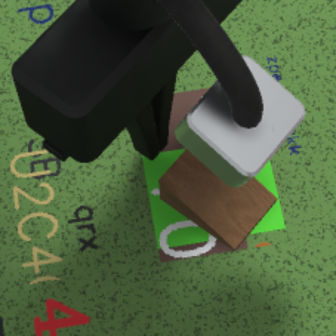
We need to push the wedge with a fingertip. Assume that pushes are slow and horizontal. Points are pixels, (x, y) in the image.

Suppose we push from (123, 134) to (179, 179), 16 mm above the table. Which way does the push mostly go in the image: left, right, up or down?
right

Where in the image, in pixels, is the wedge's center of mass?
(208, 186)

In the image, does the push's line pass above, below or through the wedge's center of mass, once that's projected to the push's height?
Below it

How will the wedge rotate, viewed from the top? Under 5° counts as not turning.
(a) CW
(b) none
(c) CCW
c
